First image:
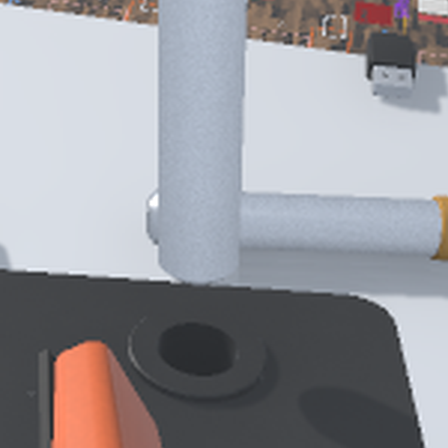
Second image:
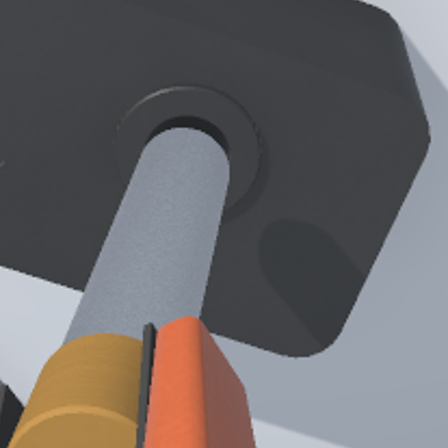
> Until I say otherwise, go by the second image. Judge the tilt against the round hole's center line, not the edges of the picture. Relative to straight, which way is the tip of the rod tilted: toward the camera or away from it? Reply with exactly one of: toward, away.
away
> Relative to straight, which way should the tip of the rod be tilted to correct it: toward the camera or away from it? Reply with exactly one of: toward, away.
toward
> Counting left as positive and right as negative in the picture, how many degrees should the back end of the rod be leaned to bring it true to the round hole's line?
-4°
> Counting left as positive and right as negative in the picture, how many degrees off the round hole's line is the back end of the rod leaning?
4°
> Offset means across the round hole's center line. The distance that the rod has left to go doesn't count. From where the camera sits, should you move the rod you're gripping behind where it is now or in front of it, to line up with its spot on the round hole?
Behind
